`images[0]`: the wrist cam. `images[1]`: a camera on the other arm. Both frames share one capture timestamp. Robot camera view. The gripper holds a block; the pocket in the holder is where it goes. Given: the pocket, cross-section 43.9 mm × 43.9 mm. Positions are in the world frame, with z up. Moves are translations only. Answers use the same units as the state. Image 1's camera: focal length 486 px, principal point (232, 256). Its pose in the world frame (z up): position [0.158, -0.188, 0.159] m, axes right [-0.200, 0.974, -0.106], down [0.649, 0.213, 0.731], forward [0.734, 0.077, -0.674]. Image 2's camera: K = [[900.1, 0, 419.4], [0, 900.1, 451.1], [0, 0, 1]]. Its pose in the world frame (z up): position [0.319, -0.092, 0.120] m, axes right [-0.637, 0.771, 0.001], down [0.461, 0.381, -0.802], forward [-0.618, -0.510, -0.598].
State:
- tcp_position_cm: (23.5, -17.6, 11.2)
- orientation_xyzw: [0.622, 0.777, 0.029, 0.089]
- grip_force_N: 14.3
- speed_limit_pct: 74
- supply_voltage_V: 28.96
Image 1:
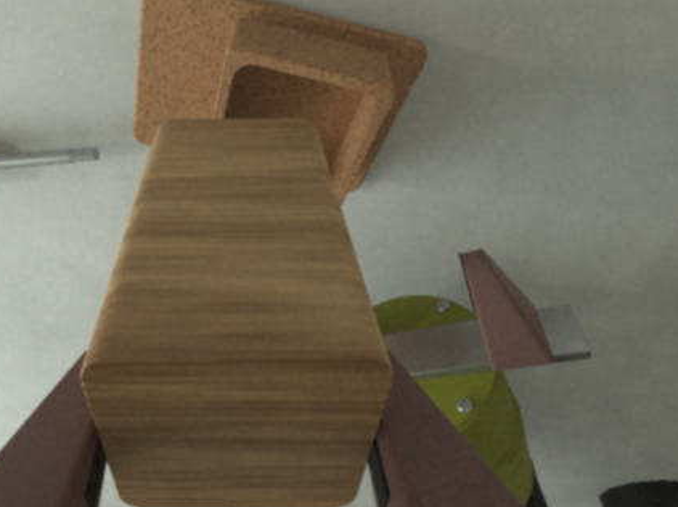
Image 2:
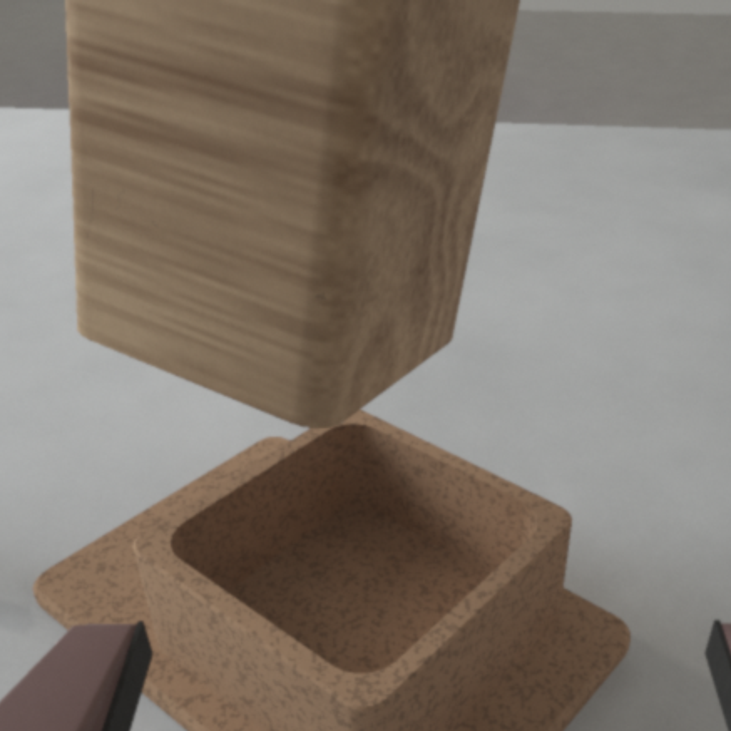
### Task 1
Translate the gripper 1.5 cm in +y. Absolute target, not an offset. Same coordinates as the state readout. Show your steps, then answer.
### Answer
Now at (23.5, -17.6, 11.2)
Move by (0.0, 1.5, 0.0)
x: 23.5 + 0.0 = 23.5
y: -17.6 + 1.5 = -16.1
z: 11.2 + 0.0 = 11.2
So: (23.5, -16.1, 11.2)
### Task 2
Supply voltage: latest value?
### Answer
28.96 V
